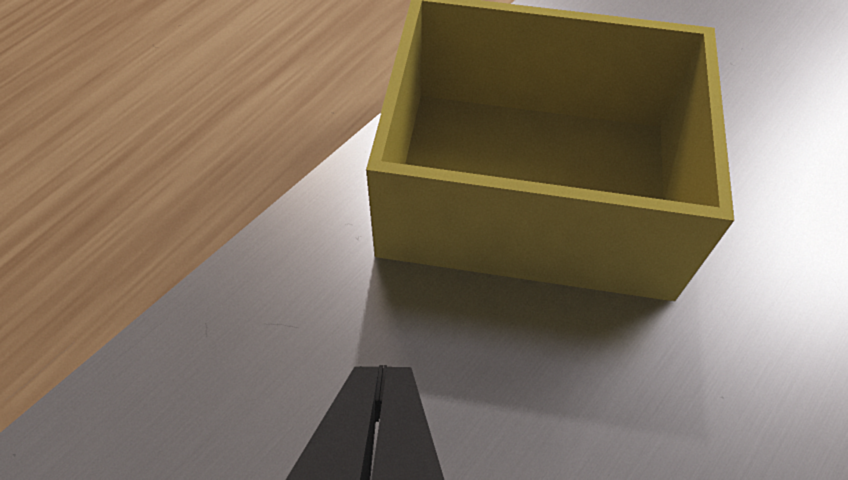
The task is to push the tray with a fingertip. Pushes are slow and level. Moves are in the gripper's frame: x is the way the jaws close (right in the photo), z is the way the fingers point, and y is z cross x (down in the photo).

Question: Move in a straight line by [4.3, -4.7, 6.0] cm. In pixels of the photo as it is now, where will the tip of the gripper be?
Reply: [518, 165]

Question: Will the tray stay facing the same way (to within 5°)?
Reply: Yes
